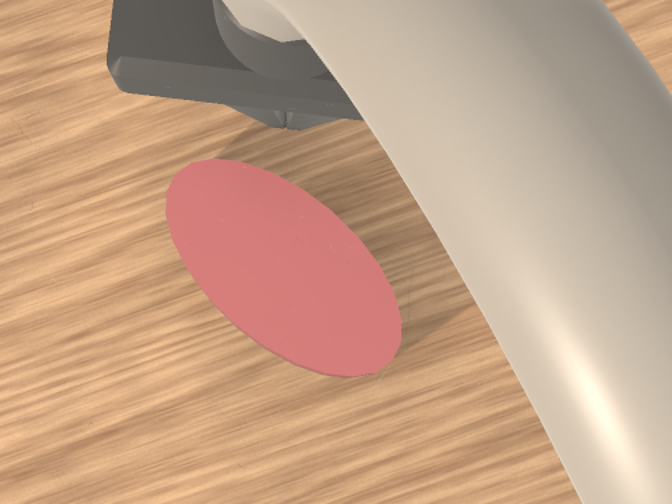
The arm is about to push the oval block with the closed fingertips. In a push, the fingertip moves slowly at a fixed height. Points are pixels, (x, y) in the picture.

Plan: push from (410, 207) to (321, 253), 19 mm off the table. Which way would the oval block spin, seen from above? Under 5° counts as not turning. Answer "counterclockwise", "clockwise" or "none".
none
